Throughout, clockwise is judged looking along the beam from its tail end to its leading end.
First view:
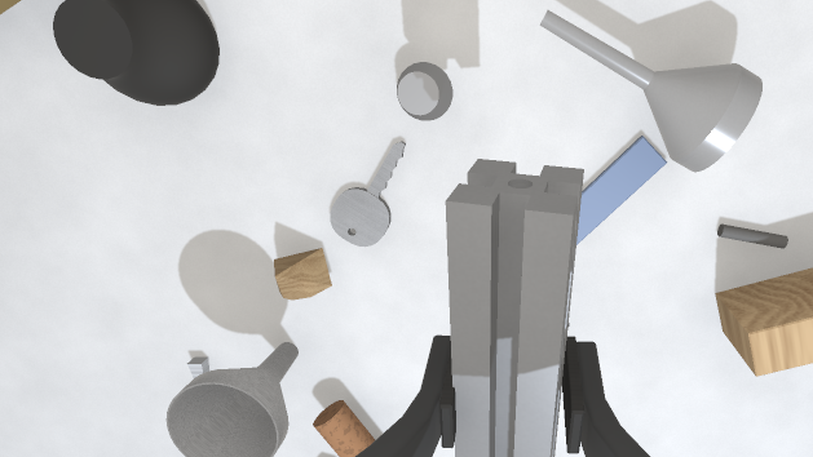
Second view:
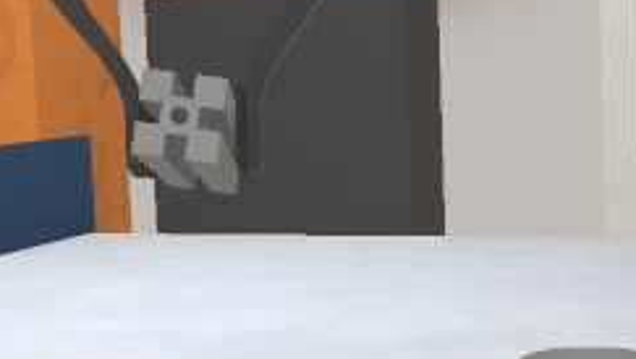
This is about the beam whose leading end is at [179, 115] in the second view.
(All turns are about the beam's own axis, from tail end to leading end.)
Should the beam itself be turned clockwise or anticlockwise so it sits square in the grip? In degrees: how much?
10° clockwise
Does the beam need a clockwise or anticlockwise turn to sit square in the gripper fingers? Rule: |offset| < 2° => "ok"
clockwise
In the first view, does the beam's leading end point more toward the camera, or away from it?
toward
